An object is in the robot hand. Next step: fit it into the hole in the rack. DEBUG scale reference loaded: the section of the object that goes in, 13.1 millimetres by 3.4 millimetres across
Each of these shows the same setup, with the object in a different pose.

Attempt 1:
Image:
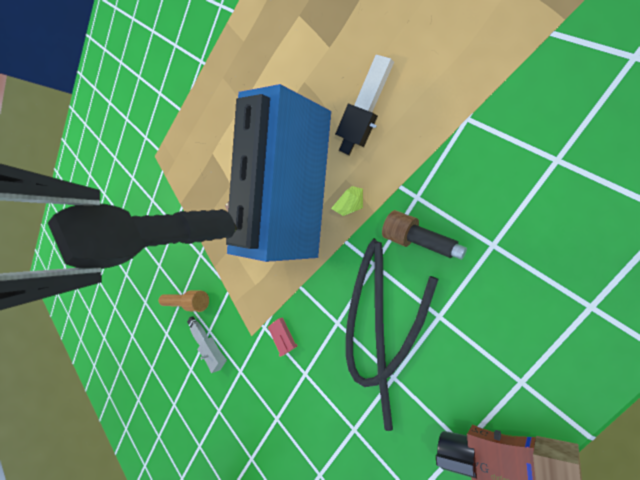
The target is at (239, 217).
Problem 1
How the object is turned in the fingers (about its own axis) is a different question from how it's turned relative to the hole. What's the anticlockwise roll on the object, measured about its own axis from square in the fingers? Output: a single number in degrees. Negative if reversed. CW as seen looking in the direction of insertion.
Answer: +30

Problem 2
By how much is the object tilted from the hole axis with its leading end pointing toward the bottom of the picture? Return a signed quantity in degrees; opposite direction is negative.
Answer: -5

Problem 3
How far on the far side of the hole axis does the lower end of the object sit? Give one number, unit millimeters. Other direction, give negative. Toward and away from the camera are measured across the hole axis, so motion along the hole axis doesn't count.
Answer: -1
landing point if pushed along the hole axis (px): (240, 223)

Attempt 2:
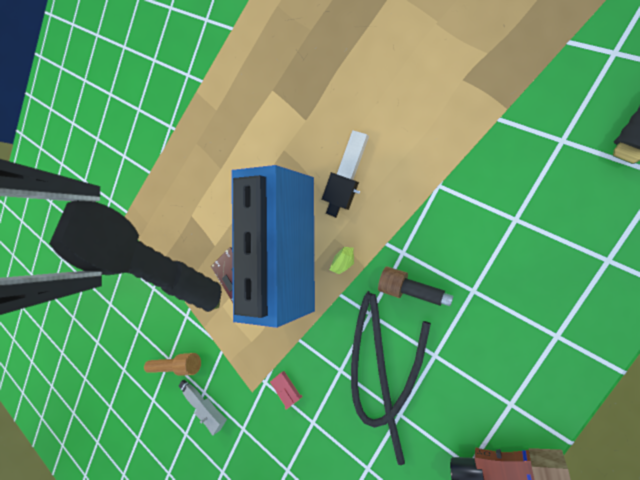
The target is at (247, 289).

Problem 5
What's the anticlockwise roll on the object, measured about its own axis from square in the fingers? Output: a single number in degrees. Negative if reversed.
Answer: +10

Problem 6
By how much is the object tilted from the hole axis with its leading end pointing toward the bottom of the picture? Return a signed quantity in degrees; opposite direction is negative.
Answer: +26
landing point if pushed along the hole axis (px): (247, 293)

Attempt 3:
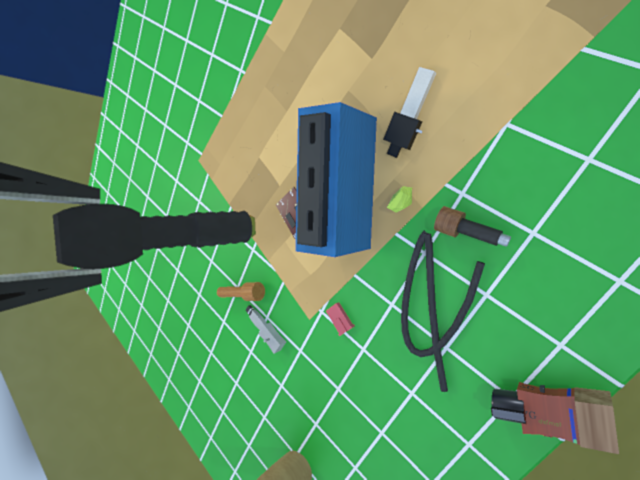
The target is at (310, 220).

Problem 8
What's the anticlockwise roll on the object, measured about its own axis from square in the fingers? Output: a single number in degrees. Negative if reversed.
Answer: -1

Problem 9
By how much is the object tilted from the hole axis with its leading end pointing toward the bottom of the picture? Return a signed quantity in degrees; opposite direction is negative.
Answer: +1

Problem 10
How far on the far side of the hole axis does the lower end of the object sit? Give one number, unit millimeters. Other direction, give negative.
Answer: -3
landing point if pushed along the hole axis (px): (313, 221)

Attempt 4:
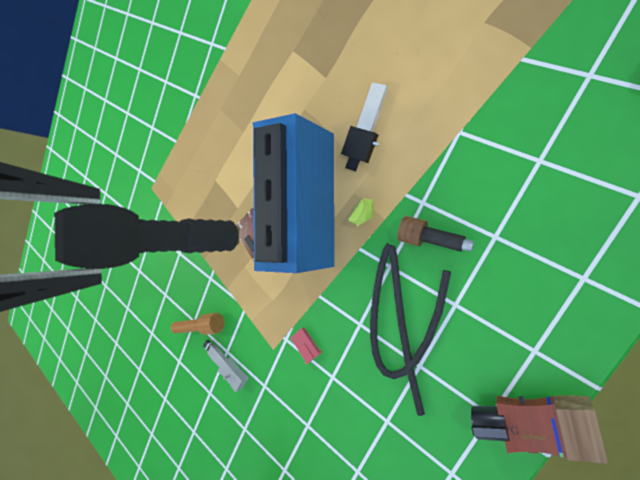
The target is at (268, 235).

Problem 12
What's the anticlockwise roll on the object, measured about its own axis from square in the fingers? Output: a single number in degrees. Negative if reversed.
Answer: 0

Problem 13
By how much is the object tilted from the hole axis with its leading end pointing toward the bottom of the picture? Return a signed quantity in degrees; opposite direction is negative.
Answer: 0

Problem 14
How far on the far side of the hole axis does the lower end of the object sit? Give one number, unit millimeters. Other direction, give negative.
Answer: 0
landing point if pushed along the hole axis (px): (268, 235)

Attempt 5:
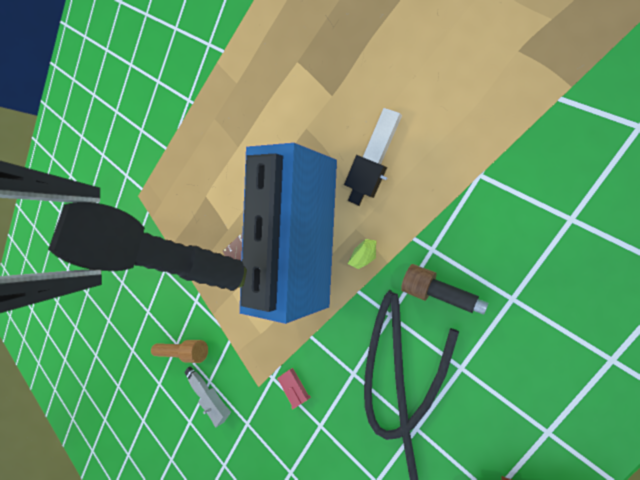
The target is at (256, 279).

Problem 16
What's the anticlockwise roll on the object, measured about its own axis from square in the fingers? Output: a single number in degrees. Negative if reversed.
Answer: +1

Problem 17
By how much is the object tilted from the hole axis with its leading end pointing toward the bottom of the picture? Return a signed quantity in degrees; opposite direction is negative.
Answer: +18

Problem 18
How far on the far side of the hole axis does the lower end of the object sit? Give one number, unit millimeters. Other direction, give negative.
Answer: +2
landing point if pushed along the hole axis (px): (252, 276)

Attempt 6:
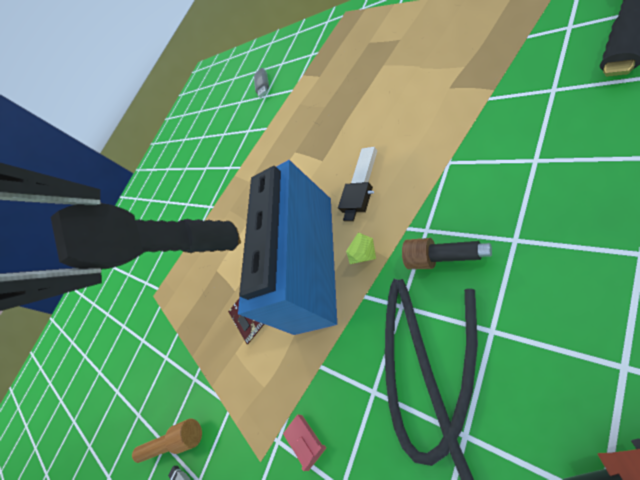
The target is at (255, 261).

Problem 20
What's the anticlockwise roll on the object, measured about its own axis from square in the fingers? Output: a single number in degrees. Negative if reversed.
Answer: +20

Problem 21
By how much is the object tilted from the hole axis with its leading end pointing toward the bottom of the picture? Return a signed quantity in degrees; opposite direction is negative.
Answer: -21

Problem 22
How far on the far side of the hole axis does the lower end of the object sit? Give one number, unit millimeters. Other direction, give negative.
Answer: +12
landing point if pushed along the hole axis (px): (252, 244)
